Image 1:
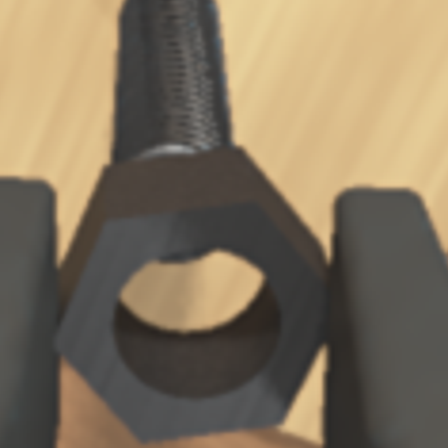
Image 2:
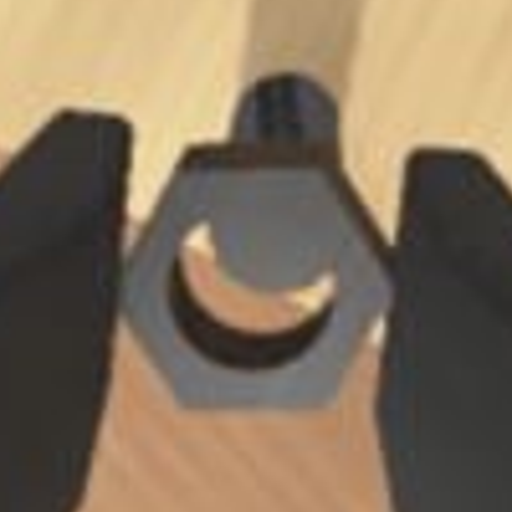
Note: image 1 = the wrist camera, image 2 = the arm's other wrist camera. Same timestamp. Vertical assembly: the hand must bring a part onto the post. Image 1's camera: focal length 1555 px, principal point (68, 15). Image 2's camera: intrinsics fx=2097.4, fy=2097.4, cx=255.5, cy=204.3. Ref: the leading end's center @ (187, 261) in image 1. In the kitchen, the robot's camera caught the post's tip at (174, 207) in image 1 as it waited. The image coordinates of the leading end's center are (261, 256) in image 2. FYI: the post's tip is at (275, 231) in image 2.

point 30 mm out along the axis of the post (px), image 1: (179, 412)
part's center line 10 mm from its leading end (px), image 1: (196, 324)
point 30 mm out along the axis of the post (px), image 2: (265, 333)
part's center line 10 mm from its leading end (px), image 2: (250, 292)
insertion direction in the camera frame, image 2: [0.03, -0.23, 0.97]
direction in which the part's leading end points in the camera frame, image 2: [0.08, -0.25, 0.96]
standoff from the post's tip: 9.1 mm
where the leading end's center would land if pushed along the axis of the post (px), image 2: (264, 229)
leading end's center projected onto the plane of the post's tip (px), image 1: (185, 208)
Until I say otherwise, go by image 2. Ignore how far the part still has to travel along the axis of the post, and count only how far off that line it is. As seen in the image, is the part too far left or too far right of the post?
Too far left
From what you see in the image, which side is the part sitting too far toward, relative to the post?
The left
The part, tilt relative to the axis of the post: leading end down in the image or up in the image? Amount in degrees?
up, 1°
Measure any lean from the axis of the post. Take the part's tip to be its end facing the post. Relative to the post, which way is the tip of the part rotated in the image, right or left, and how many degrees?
Right, 3 degrees
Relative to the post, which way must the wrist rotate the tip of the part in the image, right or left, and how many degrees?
Left, 3 degrees
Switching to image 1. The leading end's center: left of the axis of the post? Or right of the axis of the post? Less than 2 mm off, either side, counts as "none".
none
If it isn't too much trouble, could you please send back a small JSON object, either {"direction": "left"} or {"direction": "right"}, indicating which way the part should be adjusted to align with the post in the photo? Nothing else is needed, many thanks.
{"direction": "left"}
